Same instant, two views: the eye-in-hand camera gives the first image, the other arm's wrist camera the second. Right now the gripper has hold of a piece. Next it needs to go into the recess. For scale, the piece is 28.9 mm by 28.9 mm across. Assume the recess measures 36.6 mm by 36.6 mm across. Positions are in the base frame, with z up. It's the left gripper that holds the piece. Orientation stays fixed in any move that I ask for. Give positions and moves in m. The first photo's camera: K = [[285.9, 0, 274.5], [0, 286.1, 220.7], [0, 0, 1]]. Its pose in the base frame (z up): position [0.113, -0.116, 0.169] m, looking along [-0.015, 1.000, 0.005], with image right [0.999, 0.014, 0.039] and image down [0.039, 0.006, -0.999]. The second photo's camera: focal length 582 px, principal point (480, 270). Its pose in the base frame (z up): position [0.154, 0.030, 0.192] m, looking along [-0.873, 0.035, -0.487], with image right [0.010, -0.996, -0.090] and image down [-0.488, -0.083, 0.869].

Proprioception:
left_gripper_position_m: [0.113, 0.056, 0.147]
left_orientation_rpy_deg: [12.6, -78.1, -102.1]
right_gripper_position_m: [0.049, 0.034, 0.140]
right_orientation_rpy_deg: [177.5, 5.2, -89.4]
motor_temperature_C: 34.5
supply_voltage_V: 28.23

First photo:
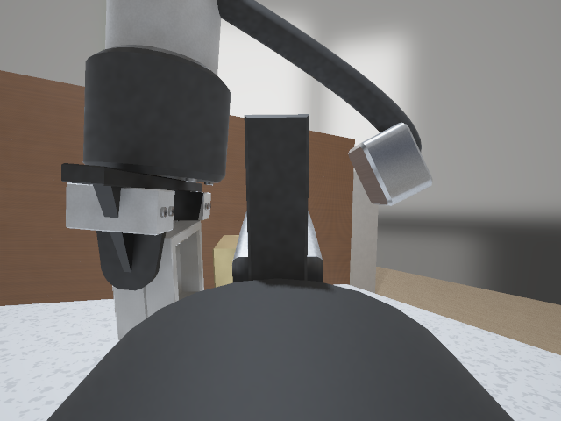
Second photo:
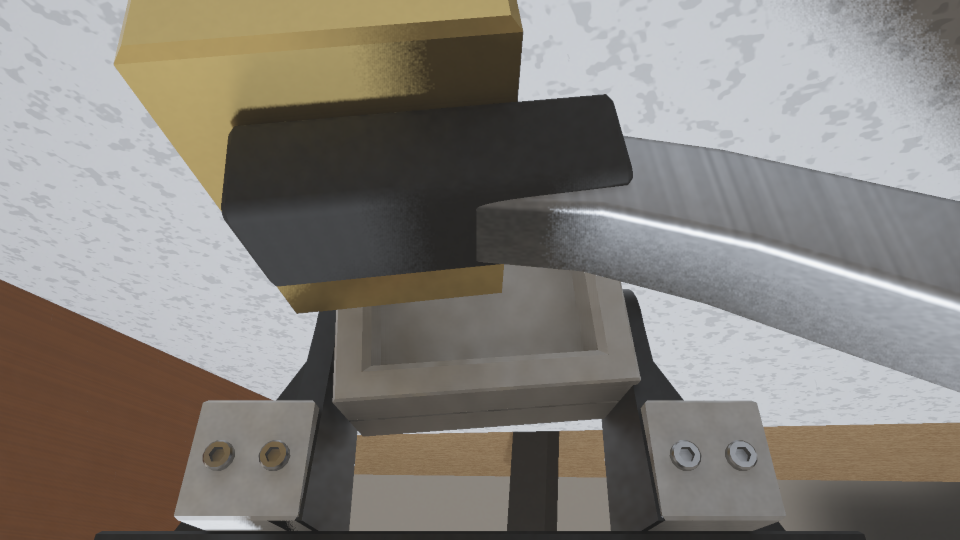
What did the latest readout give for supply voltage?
28.23 V
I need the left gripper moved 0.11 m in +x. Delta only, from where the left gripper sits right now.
[0.110, 0.000, 0.000]
